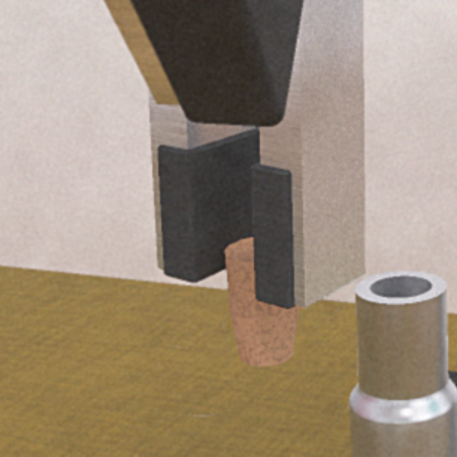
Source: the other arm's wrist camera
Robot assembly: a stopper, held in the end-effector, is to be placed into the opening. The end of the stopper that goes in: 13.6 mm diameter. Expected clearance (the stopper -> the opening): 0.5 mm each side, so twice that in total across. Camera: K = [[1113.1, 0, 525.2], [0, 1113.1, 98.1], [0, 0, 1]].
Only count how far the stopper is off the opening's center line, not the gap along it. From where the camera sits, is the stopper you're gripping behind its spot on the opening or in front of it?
In front
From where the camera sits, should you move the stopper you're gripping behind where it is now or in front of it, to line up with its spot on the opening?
Behind
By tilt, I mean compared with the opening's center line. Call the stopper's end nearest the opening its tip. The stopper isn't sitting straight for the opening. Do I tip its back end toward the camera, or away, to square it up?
Away
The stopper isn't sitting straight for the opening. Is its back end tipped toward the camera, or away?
Toward
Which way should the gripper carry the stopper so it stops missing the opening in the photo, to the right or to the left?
It should carry it to the right.
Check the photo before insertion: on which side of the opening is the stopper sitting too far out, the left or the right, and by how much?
The left, 29.1 mm
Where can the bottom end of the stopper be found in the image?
(266, 354)
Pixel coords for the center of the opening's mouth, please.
(401, 286)
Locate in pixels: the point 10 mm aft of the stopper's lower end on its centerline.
(264, 307)
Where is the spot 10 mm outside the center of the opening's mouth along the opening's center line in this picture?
(399, 245)
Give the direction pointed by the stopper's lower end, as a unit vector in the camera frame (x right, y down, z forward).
[-0.03, 0.97, 0.23]
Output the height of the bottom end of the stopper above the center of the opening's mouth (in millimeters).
0.4 mm
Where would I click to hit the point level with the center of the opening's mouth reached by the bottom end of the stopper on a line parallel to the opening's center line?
(266, 356)
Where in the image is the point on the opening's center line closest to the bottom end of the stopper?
(401, 285)
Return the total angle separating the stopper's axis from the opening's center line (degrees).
3°
